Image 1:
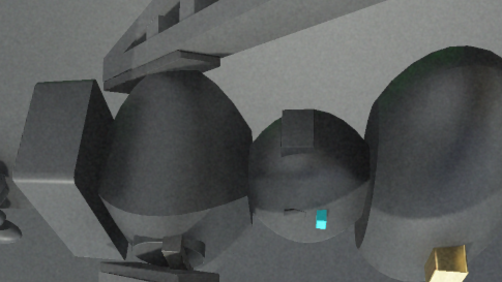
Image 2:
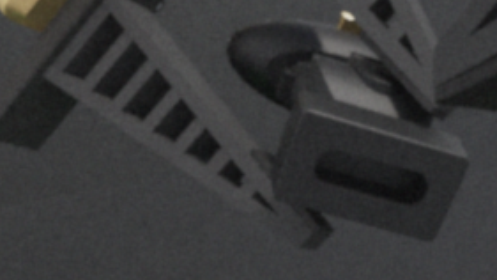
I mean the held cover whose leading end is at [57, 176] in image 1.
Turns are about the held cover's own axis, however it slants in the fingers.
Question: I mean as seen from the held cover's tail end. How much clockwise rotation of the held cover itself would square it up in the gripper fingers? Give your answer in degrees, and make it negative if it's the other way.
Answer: -24
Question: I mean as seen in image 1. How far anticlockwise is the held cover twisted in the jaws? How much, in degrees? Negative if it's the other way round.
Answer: -24
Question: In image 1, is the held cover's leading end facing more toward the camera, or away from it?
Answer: Away
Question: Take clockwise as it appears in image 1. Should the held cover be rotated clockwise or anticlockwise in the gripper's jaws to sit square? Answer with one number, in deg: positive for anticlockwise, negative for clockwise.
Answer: +24
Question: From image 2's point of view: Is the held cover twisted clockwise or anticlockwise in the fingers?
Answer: Anticlockwise
